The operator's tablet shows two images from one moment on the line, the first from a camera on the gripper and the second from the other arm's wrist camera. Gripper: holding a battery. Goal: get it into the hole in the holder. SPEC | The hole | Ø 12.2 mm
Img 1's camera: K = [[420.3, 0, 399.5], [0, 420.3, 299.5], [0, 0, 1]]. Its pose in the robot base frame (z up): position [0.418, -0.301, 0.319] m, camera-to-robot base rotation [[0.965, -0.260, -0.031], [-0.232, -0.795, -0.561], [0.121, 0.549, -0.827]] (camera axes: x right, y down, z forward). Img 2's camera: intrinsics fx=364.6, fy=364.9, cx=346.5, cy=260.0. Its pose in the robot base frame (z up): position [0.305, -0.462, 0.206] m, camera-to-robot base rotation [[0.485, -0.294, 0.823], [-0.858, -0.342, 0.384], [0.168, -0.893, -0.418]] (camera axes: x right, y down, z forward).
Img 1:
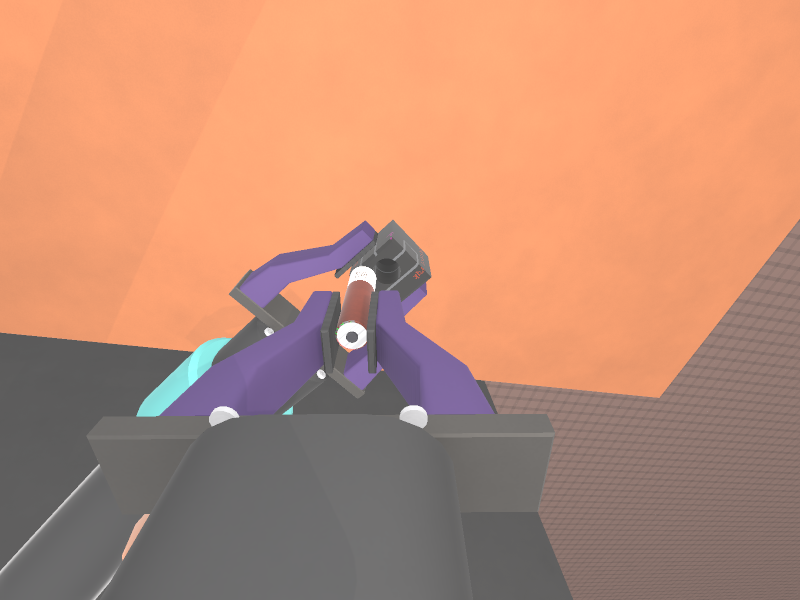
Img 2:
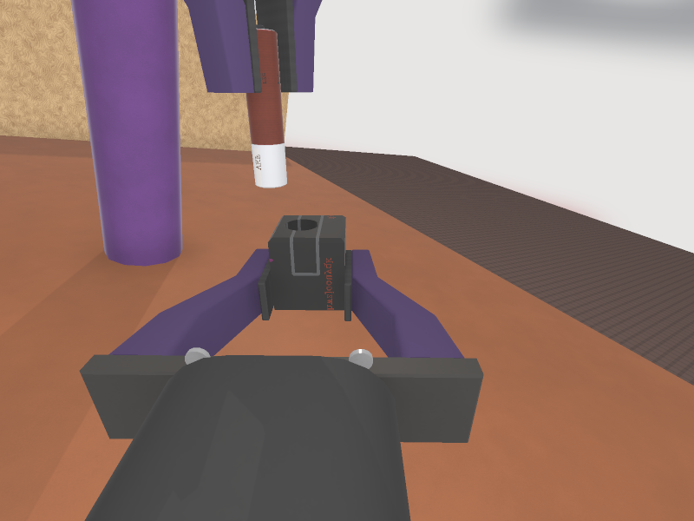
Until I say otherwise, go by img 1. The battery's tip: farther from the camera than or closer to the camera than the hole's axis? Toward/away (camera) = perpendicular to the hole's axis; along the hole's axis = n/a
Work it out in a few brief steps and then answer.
Img 1: tip at (363, 278), hole at (386, 271)
Img 2: tip at (271, 184), hole at (301, 224)
Let g be the gap along the axis, d the offset away from img 1's camera, and s the offset to the right in img 1
s ≈ -9.5 mm
In img 1 it looks 3.3 mm out along the axis: 0.39 g + 0.92 d + 0.06 s = 3.3
In img 2 it looks 13.8 mm out along the axis: 0.94 g - 0.29 d + 0.17 s = 13.8
Solving: g = 15.6 mm, d = -2.4 mm
So: Closer
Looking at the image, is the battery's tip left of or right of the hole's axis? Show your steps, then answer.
Tip at (363, 278), hole at (386, 271)
Gap along the axis ≈ 15.7 mm
Pushed straight in, it lands at (365, 263)
Its miss has a component of 21.8 px left
Scale that way ≈ 2.3 px/mm
Offset = 21.8 / 2.3 = 9.5 mm
So: Left
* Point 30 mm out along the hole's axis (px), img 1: (384, 302)
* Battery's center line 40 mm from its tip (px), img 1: (353, 329)
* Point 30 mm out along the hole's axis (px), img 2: (297, 138)
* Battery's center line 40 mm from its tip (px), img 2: (259, 47)
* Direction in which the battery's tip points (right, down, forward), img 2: [0.00, 0.90, 0.43]
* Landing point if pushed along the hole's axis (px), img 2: (275, 228)
